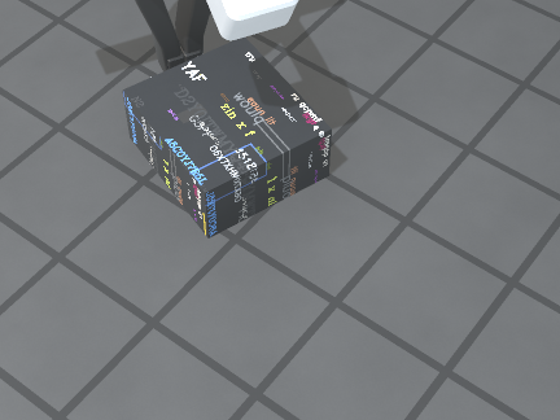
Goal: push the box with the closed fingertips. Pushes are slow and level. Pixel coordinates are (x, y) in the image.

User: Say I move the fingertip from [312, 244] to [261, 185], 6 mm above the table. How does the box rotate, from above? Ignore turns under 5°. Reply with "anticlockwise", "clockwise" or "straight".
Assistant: straight
